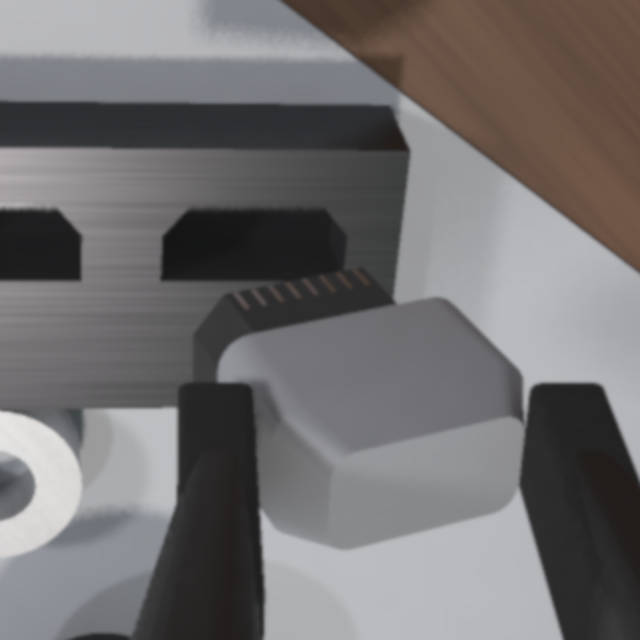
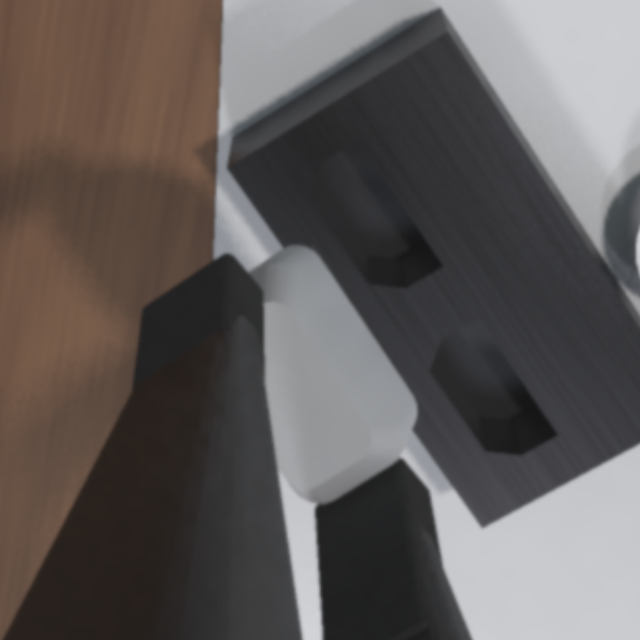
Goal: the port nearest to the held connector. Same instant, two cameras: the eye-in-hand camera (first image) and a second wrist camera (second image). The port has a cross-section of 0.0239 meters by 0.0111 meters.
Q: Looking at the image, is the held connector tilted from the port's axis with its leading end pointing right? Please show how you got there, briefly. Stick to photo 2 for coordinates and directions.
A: Leading end at (330, 338)
30 mm back along its center line: (290, 393)
If it were straight, that would be at (331, 454)
The difference has a component of 37.9 px left
At about 8.78 px/mm, that's 37.9 / 8.78 = 4.3 mm
Its tail end leans asin(4.3 / 30) = 8° that way, so its leading end points right
So: yes
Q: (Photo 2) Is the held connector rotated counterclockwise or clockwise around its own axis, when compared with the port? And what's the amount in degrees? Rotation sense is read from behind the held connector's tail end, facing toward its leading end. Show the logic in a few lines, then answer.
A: Across its leading end, its midline runs from (280, 264) to (380, 412)
Matched to the port, that would run from (284, 262) to (377, 414)
So it's rolled about 3° counterclockwise
So: counterclockwise, 3°
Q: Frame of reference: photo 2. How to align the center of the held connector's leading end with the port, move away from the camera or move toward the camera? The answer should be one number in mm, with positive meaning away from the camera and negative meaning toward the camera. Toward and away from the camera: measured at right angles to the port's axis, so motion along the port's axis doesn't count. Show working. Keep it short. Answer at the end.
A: Photo 2: leading end at (330, 338), port at (370, 223)
Photo 1: leading end at (291, 321), port at (254, 243)
Let g be the gap along the axis, d the offset away from photo 2's camera, and s the offset to the right in photo 2
s ≈ -6.2 mm
In photo 2 it looks 14.9 mm out along the axis: 0.37 g + 0.93 d + 0.03 s = 14.9
In photo 1 it looks 9.3 mm out along the axis: 0.49 g - 0.63 d + 0.6 s = 9.3
Solving: g = 31.4 mm, d = 3.7 mm
So: -3.7
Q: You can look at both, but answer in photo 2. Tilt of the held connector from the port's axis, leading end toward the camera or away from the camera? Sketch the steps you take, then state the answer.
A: Leading end at (330, 338)
30 mm back along its center line: (290, 393)
If it were straight, that would be at (331, 454)
The difference has a component of 56.8 px toward the camera
At about 7.81 px/mm, that's 56.8 / 7.81 = 7.3 mm
Its tail end leans asin(7.3 / 30) = 14° that way, so its leading end points away from the camera
So: away
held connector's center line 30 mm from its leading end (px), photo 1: (419, 475)
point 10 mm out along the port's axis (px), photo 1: (264, 282)
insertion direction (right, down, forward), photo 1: [-0.08, -0.47, 0.88]
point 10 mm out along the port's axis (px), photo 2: (372, 248)
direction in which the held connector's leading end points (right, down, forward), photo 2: [0.20, -0.09, 0.98]
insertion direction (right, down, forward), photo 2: [0.05, -0.33, 0.94]
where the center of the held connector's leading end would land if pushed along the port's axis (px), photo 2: (329, 247)
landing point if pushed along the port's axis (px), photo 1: (258, 193)
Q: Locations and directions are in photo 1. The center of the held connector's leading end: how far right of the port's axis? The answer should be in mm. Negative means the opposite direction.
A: 2.0
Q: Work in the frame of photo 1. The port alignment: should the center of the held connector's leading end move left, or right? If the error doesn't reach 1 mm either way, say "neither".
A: left
